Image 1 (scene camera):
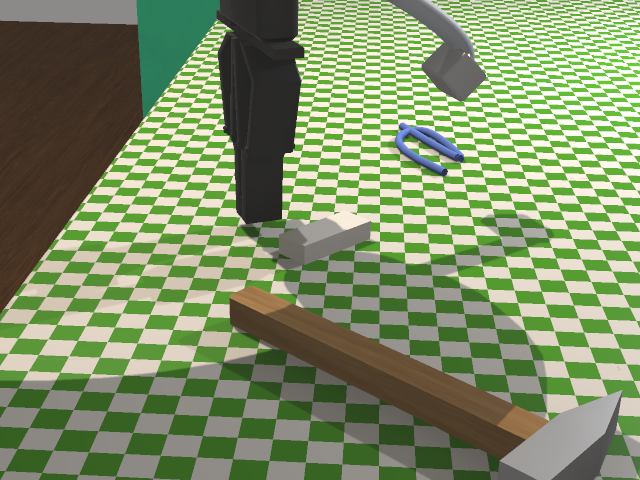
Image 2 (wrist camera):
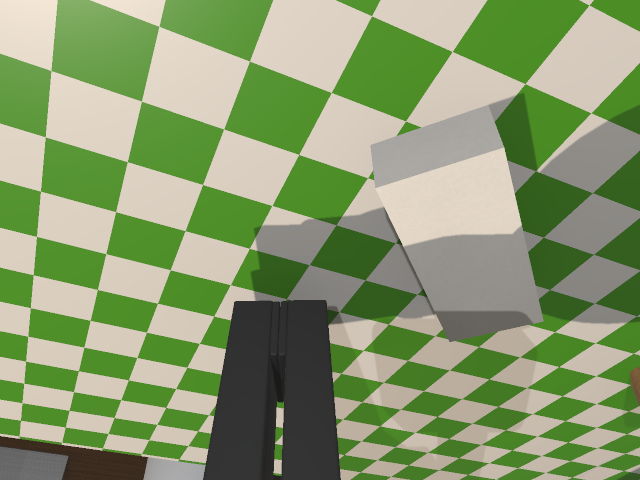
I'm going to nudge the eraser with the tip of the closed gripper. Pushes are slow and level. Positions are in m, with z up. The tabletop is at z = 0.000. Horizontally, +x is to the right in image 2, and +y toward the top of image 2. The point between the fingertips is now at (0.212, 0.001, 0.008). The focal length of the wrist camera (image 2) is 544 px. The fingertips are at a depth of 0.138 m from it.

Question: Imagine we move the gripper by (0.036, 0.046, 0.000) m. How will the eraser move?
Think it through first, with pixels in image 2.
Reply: The push goes from (283, 328) to (457, 194).
In image 2, it goes mostly right.
The center of mass is at (465, 242). Projected to the push's height, it's at (467, 249).
The push's line passes above the center of mass.
Pushing right, above the center of mass, turns it clockwise.
Answer: It slides, and turns clockwise by about 25° (seen from above).

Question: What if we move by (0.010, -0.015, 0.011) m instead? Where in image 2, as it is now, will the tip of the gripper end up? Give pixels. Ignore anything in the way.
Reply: (321, 395)
